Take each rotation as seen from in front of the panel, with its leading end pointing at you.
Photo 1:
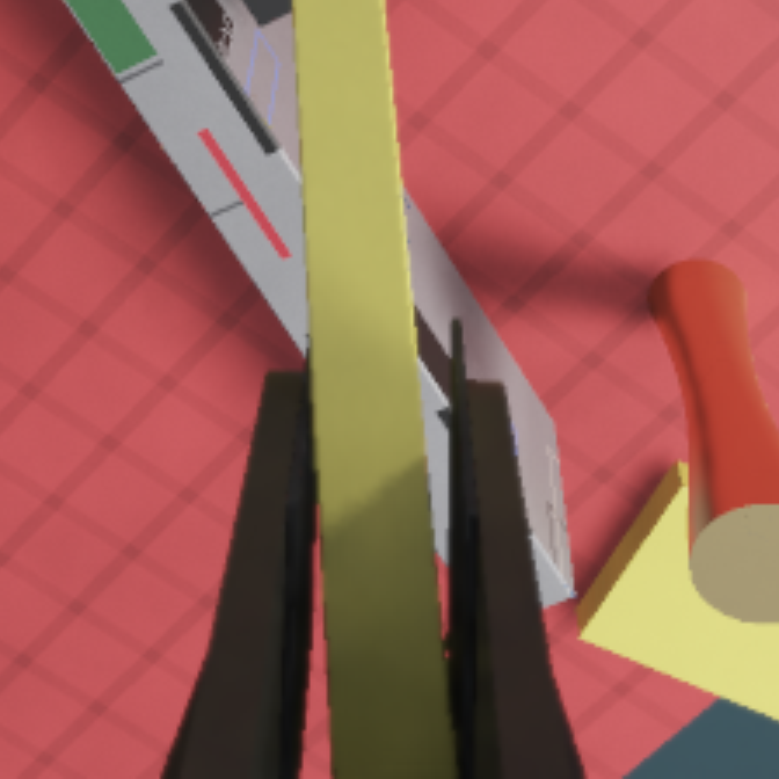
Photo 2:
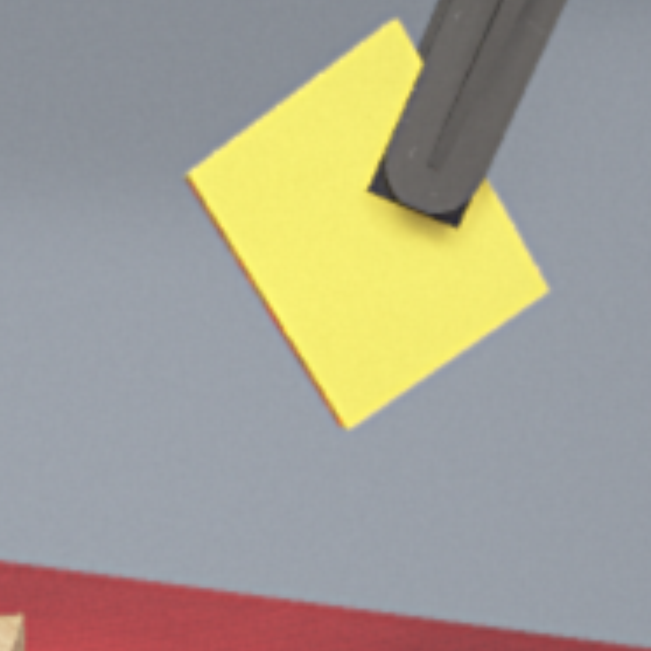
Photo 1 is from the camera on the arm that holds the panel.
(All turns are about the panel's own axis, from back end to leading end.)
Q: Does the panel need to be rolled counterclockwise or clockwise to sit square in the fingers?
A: Counterclockwise

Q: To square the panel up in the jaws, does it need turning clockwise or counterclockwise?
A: Counterclockwise
